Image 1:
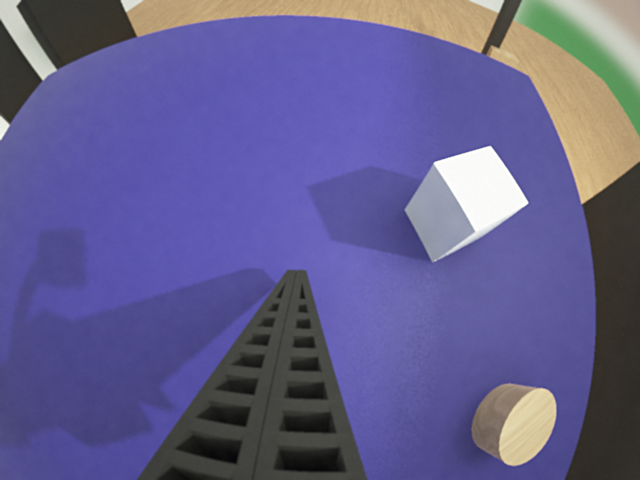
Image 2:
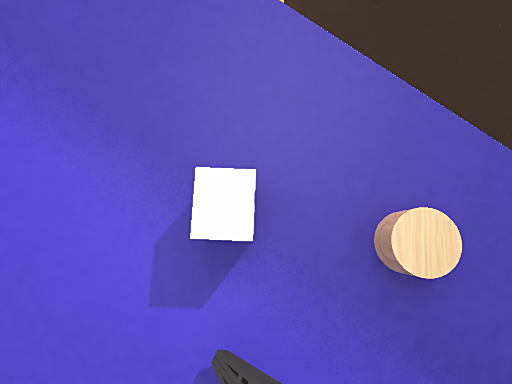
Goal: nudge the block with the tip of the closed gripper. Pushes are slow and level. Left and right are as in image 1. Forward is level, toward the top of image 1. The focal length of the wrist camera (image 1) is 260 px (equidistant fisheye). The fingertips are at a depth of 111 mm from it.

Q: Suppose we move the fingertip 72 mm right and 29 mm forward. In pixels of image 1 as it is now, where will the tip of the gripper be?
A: (443, 218)

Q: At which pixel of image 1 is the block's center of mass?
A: (463, 206)

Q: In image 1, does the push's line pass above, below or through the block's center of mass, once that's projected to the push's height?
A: Through it

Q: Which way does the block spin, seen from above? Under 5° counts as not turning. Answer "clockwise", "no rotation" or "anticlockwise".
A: no rotation
